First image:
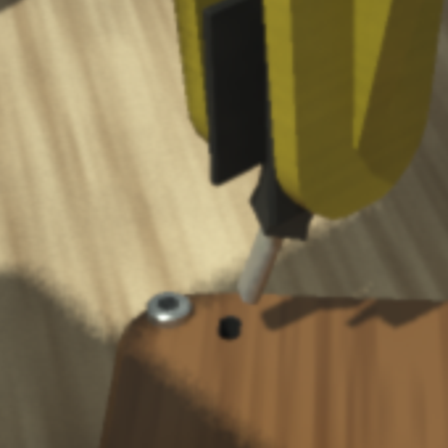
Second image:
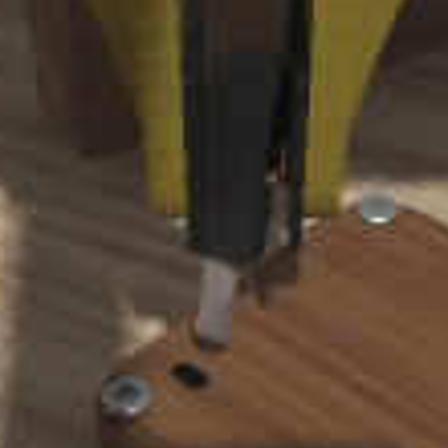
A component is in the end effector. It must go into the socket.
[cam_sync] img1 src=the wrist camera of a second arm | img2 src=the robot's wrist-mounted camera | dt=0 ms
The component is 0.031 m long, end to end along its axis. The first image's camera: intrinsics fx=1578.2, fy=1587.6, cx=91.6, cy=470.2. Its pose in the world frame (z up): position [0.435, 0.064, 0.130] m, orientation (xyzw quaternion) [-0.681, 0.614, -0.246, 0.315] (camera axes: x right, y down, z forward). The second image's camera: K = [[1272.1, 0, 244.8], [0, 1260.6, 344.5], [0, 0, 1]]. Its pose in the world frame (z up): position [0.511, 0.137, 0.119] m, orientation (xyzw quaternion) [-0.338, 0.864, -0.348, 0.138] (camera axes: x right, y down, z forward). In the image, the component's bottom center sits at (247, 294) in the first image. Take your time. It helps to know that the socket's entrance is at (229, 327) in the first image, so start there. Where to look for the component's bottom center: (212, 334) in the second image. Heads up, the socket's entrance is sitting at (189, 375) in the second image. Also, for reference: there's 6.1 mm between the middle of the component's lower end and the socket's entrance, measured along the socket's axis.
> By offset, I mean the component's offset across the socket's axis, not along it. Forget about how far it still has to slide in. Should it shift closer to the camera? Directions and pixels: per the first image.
No
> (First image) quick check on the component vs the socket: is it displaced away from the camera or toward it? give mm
toward the camera, 1.8 mm
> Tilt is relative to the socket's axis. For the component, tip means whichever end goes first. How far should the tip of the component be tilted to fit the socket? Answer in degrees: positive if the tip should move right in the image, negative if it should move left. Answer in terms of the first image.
+17°
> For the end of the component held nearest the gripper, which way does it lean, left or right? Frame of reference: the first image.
right
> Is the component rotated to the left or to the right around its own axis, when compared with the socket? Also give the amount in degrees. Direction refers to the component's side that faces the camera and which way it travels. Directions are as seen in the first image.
Can't tell exactly from this view: probably between 5 deg right and 34 deg right. I'd look again from closer, or from another side.
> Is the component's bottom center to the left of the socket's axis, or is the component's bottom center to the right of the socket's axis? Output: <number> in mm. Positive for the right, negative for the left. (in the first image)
+2.0
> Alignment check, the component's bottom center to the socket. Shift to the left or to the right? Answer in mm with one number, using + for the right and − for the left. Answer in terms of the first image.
-2.0
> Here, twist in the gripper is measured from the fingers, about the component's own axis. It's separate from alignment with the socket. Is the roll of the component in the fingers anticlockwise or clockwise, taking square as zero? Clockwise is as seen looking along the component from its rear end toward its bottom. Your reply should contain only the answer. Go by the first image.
Clockwise
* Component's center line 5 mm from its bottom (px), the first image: (262, 257)
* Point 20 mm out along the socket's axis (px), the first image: (231, 178)
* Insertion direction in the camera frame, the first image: [0.05, 0.73, 0.68]
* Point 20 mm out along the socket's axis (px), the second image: (182, 238)
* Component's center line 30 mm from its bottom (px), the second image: (255, 63)
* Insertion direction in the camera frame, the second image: [0.00, 0.69, 0.72]
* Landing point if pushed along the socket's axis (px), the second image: (214, 373)
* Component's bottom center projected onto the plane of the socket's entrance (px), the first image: (247, 337)
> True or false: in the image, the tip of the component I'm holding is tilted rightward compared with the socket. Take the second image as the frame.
False
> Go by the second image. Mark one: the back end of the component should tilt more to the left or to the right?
left
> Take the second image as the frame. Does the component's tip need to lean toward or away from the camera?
It needs to lean away from the camera.
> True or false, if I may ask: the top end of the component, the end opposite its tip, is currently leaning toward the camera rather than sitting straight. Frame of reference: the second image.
False
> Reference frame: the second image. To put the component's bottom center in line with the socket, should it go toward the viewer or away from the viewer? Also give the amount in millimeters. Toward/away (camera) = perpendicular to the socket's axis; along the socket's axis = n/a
Toward, 0.3 mm
